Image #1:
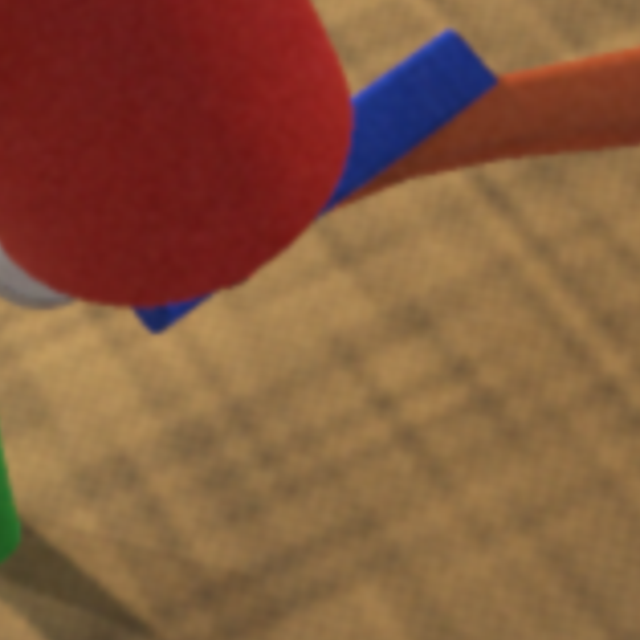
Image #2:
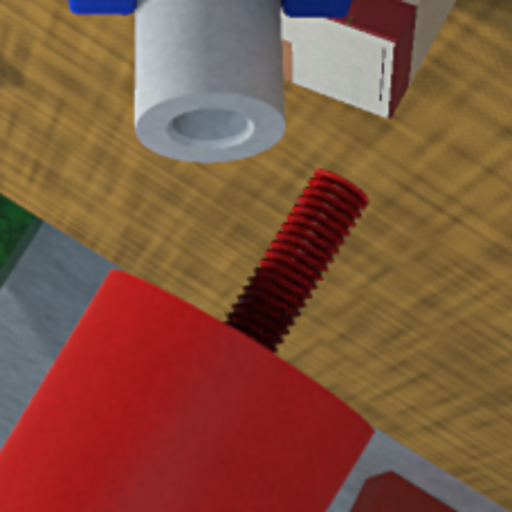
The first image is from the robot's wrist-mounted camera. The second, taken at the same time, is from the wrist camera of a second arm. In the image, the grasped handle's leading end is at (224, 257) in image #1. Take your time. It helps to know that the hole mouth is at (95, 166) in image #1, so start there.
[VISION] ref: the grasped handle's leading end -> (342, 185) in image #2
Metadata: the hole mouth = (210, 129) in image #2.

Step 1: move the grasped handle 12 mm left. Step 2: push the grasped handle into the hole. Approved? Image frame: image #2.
Not yet. Tilt the grasped handle's tail end 33 degrees right and 10 degrees closer to the camera, pivoting on its tip. Then make that move, and push it straight in.
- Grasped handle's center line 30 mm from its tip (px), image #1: (104, 46)
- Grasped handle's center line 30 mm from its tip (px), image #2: (168, 468)
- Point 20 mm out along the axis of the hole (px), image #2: (213, 332)
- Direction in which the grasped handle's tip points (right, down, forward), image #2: [0.53, -0.84, 0.11]
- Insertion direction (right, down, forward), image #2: [0.01, -0.93, 0.37]
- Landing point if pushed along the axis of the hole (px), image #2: (339, 123)
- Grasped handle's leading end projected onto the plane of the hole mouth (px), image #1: (203, 275)
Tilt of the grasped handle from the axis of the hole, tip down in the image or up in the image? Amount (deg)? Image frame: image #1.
Down, 18 degrees
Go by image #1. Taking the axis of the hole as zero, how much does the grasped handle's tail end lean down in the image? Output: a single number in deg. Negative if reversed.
-18
